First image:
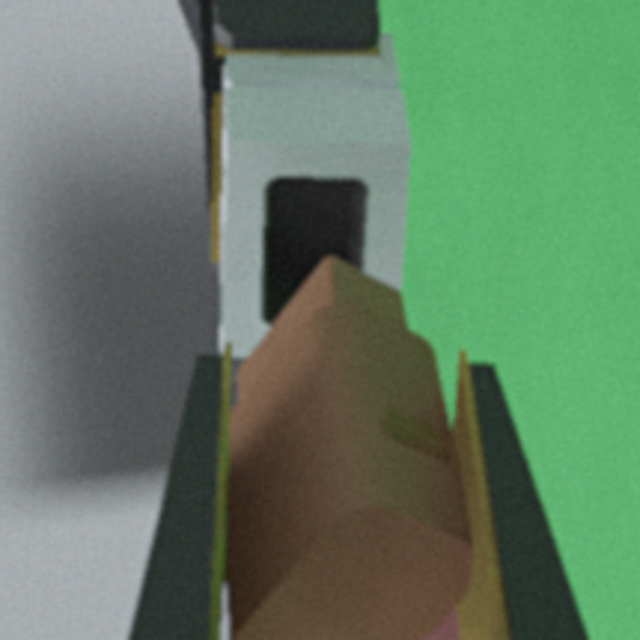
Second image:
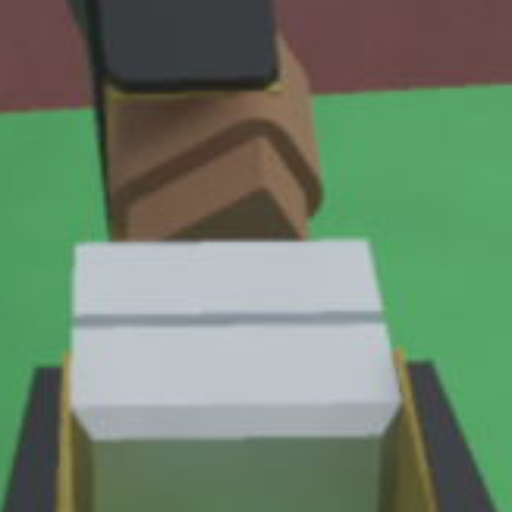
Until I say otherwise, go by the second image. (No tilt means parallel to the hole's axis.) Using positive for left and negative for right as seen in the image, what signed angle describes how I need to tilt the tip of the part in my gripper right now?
-2°

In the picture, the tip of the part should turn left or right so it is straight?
right

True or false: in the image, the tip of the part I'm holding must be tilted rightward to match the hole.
True

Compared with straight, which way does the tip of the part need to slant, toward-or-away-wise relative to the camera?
Away from the camera

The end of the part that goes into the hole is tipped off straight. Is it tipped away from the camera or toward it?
toward
